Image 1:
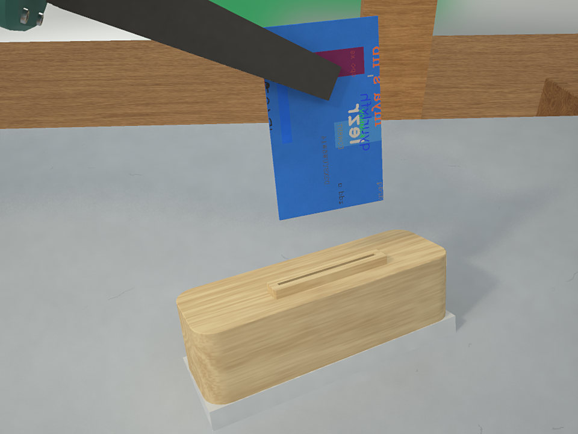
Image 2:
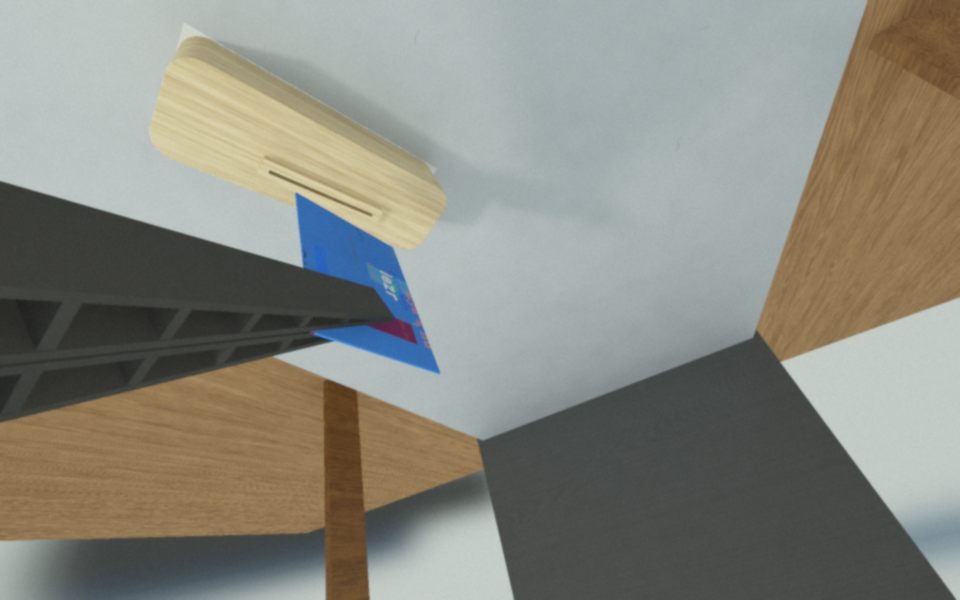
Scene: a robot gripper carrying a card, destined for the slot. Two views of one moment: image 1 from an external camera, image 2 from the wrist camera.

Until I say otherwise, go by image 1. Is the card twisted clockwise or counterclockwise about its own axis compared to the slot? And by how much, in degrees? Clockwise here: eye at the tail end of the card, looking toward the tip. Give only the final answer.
9 deg clockwise
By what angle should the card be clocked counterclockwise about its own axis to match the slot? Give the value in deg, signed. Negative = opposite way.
+9
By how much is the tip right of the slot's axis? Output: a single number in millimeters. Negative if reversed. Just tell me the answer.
+4.0
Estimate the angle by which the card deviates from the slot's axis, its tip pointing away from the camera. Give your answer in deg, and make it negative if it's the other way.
0
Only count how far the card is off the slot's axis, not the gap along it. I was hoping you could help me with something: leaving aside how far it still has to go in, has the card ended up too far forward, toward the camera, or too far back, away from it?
back
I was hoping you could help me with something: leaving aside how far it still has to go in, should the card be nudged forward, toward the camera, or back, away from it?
forward
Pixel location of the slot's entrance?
(328, 268)
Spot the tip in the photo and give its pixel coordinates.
(332, 209)
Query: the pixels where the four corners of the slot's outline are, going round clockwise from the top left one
(277, 283), (373, 253), (375, 255), (279, 285)
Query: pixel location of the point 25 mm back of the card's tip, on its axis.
(329, 160)
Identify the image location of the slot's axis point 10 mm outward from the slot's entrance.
(327, 250)
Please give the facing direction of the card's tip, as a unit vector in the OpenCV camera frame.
[0.09, 0.93, 0.36]
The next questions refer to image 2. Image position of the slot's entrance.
(325, 195)
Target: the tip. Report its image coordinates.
(348, 222)
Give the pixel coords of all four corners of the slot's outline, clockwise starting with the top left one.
(270, 170), (373, 214), (371, 217), (268, 173)
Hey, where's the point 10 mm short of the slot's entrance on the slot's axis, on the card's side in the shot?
(327, 205)
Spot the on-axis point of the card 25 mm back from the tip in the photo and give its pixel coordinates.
(356, 252)
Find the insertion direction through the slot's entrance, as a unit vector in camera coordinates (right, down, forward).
[-0.35, -0.67, 0.65]
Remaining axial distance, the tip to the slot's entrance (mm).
28.2 mm
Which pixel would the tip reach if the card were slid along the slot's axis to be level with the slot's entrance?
(341, 194)
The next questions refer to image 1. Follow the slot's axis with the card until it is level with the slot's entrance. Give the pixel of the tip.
(336, 262)
